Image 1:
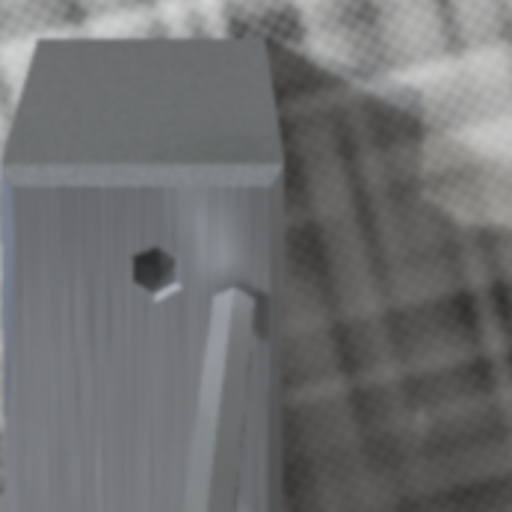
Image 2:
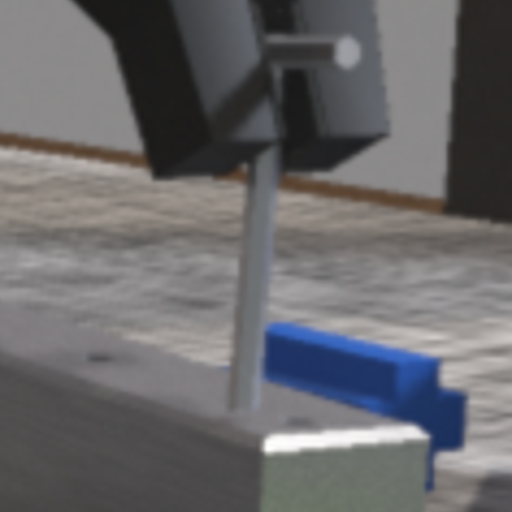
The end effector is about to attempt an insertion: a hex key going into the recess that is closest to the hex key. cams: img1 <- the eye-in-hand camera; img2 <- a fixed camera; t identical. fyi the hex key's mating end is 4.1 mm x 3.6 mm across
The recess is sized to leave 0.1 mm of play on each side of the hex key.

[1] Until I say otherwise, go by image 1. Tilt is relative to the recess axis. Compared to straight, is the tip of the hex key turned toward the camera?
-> Yes

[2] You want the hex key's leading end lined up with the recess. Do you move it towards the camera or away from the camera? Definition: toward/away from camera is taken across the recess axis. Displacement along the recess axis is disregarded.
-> towards

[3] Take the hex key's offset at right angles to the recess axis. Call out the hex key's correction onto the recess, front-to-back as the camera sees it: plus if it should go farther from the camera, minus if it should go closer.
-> -2.5 mm

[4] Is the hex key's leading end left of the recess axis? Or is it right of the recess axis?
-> right

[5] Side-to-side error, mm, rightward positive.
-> 7.0 mm
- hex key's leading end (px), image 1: [234, 306]
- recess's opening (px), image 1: [155, 272]
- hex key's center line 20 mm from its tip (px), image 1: [214, 471]
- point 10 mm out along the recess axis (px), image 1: [152, 334]
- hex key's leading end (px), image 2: [242, 411]
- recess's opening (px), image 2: [298, 421]
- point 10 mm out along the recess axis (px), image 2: [302, 344]
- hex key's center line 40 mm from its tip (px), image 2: [269, 97]
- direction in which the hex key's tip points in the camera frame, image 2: [-0.07, 0.99, 0.15]
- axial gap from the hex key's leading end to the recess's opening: 1.3 mm
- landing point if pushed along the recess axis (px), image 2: [242, 421]
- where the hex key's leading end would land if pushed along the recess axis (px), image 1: [233, 298]
